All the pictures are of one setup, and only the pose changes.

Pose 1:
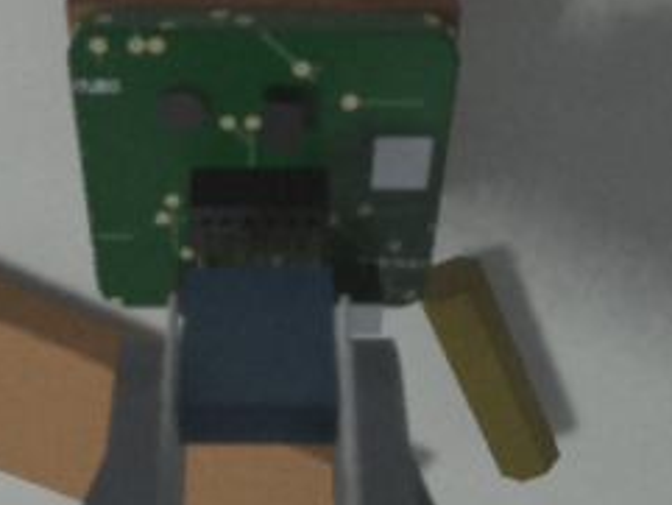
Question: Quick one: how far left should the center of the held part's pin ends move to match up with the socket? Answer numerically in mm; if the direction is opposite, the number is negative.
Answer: 0.0
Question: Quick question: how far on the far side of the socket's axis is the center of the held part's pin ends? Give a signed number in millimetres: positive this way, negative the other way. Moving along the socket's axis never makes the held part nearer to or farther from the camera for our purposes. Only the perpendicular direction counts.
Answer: 0.0
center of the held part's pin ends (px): (258,245)
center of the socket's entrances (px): (258,231)
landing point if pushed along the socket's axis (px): (258,231)

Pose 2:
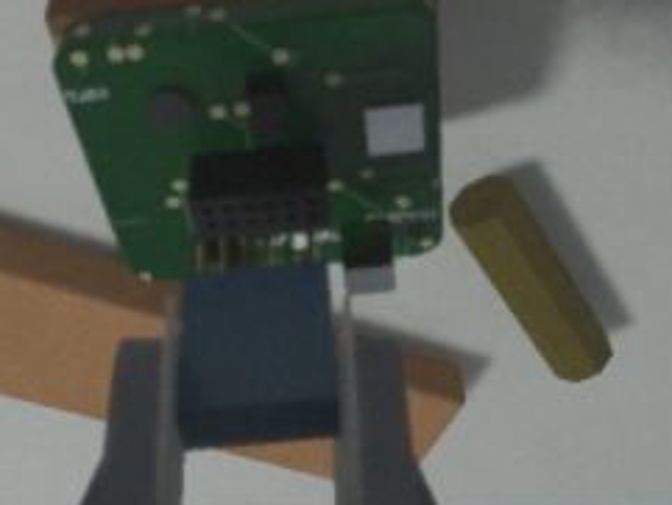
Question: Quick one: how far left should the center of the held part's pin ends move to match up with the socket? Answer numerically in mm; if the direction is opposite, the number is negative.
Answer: -0.2
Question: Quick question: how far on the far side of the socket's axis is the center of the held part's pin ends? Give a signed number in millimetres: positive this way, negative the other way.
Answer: -2.0
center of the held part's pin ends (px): (258,245)
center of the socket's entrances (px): (260,214)
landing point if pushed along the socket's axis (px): (258,203)
